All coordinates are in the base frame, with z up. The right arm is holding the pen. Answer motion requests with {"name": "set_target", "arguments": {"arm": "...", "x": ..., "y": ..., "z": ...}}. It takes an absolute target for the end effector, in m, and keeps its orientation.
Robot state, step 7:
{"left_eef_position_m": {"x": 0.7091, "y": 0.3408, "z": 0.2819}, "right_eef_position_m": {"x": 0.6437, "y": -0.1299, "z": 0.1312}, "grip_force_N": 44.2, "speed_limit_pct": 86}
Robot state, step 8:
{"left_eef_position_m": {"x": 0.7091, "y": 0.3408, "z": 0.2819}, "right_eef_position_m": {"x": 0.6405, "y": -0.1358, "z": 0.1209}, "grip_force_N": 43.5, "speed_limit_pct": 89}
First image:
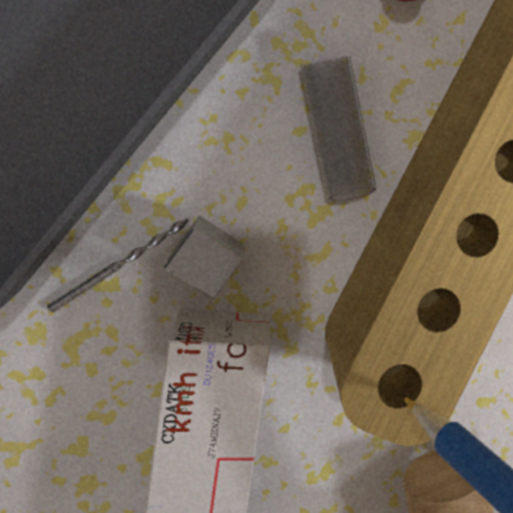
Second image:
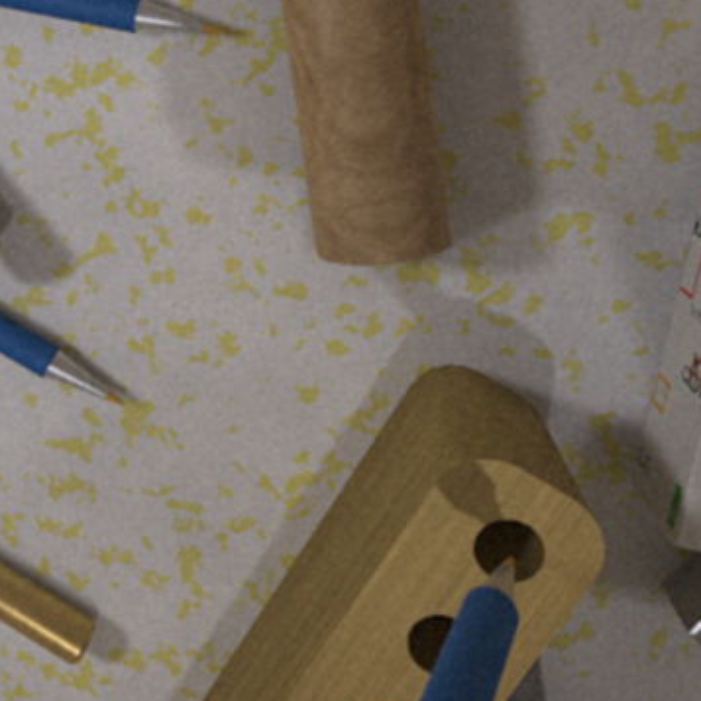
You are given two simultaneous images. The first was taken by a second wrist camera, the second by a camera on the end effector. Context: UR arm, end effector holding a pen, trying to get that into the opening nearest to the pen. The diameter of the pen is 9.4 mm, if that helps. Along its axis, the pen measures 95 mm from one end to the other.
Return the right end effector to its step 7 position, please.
{"name": "set_target", "arguments": {"arm": "right", "x": 0.6437, "y": -0.1299, "z": 0.1312}}
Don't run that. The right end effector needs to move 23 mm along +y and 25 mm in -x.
{"name": "set_target", "arguments": {"arm": "right", "x": 0.6155, "y": -0.1128, "z": 0.1209}}
